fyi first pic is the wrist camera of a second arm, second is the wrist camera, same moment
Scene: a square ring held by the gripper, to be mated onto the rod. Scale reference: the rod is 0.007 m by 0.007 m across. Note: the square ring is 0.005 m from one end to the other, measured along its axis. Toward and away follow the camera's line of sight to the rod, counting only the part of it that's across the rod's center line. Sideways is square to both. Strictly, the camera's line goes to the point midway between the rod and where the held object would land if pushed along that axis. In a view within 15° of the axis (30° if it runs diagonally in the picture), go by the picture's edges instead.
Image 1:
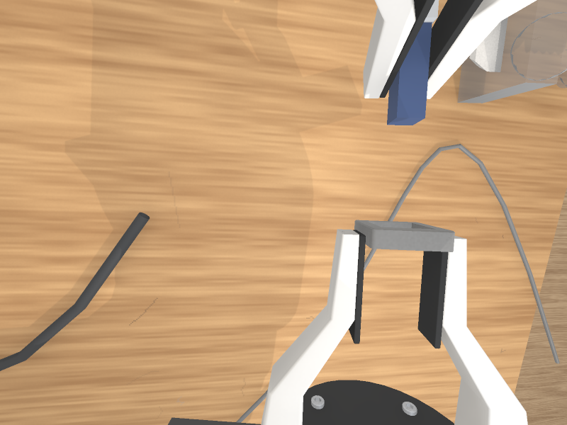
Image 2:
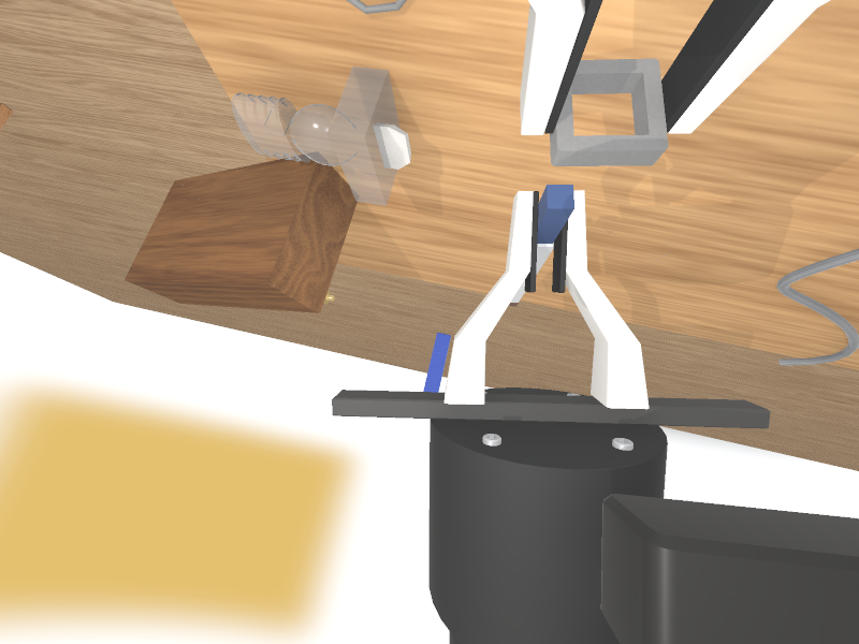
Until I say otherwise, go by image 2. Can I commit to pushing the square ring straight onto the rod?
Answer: Yes. It's lined up and straight, so push it straight on.
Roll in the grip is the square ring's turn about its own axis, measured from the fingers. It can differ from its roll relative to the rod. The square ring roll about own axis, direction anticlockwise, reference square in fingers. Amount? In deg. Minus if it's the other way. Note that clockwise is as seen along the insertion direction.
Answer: 0
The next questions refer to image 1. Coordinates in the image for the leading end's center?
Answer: (398, 224)
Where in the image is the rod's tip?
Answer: (405, 121)
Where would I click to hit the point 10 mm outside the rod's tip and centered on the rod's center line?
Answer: (402, 160)
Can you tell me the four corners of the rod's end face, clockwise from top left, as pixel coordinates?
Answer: (386, 125), (396, 117), (425, 118), (412, 125)
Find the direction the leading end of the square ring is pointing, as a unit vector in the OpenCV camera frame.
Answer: [0.03, -1.00, -0.08]
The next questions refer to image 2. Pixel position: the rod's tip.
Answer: (560, 196)
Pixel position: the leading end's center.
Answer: (599, 122)
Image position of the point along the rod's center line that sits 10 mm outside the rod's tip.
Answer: (572, 174)
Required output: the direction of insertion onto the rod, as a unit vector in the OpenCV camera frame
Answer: [0.06, 0.21, 0.98]
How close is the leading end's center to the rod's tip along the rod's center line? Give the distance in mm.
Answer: 27 mm
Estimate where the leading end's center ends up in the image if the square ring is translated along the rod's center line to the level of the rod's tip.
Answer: (560, 196)
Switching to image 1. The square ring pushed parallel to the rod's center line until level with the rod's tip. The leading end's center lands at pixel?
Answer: (405, 121)
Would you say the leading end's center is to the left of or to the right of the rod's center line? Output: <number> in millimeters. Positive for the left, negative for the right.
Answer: 0
